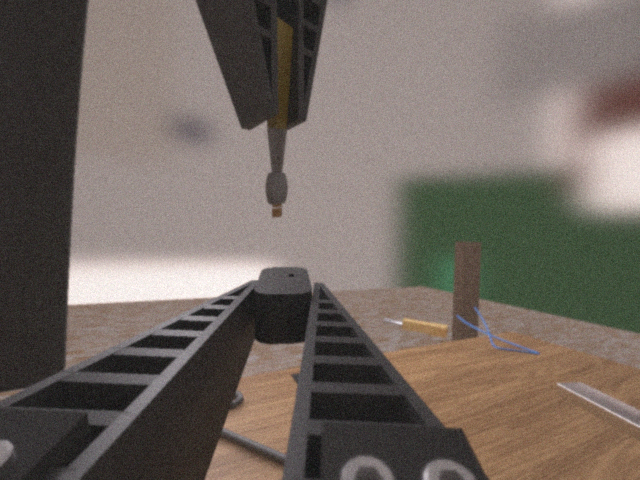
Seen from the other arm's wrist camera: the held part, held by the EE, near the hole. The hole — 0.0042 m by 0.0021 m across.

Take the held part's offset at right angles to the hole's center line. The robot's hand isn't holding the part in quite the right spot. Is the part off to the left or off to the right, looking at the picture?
It's off to the left.
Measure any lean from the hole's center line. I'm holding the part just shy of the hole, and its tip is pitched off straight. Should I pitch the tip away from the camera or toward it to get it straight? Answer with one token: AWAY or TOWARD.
TOWARD
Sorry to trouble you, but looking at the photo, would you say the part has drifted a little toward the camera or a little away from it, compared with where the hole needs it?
away
